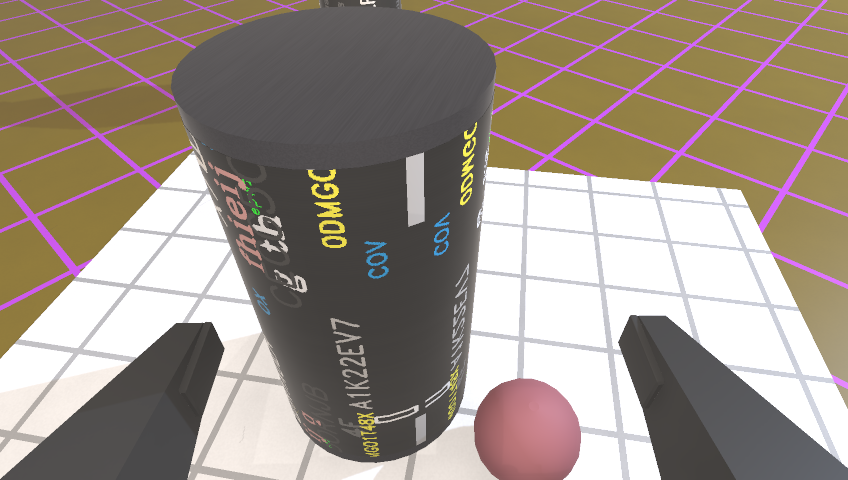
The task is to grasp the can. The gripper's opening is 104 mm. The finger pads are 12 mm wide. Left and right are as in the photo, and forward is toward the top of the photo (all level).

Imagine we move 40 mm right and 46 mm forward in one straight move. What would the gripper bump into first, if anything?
The can
